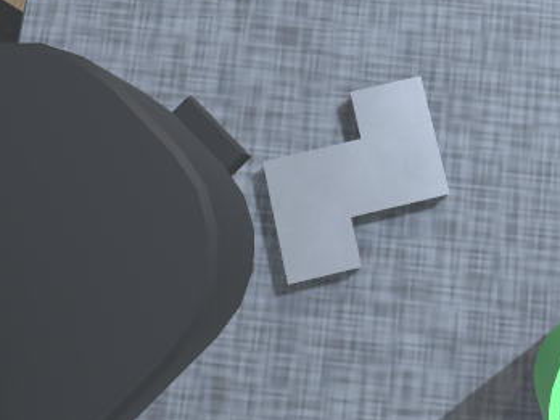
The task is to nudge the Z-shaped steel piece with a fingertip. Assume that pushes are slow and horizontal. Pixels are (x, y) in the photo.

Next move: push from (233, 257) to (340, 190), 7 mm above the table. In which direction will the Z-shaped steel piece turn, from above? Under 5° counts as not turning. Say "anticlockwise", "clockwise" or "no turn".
no turn
